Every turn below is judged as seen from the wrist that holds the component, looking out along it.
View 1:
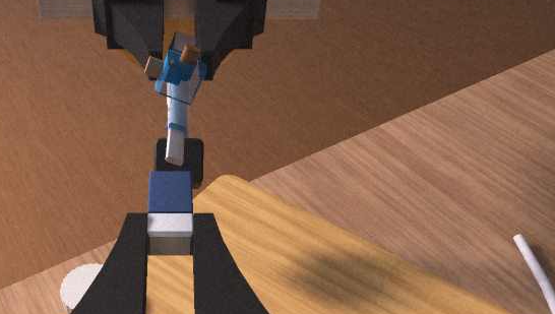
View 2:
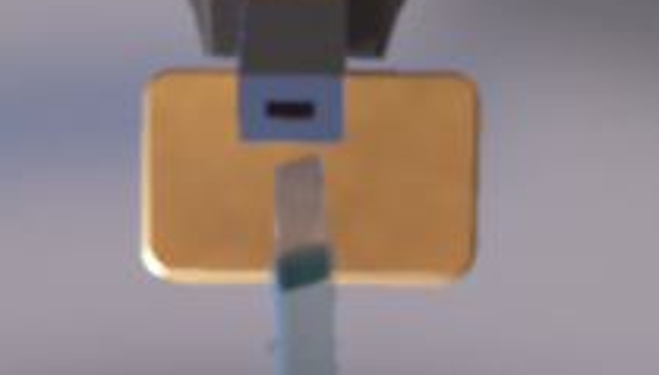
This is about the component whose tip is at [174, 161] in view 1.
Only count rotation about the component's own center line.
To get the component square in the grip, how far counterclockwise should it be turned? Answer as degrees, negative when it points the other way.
-21
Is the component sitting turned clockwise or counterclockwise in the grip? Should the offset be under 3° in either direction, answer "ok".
counterclockwise
